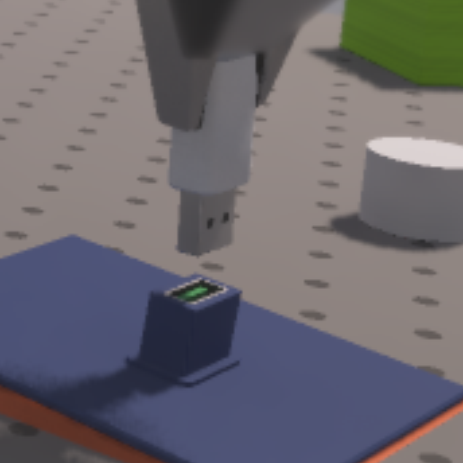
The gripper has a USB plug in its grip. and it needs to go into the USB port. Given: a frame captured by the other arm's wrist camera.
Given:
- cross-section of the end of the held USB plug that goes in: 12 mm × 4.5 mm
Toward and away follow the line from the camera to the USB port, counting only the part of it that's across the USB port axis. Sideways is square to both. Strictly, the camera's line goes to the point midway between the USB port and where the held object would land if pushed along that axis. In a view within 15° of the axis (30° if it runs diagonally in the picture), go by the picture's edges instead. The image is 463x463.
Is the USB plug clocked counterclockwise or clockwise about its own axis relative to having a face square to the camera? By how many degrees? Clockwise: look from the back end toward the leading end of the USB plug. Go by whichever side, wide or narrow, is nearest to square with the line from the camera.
clockwise, 29°
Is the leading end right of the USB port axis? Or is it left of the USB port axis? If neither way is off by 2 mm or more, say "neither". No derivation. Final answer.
neither
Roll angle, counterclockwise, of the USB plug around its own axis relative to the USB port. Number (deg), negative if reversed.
-1
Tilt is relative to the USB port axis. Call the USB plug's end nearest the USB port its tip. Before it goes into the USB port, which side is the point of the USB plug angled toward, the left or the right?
It's angled toward the right.
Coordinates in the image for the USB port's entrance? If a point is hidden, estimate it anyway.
(196, 291)
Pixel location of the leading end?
(204, 247)
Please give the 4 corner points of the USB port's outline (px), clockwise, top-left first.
(166, 293), (201, 279), (225, 289), (191, 303)
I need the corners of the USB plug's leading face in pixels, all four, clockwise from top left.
(175, 251), (210, 238), (232, 244), (198, 257)
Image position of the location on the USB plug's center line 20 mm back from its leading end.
(212, 141)
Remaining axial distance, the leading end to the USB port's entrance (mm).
9 mm
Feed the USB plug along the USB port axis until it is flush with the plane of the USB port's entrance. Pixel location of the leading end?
(196, 291)
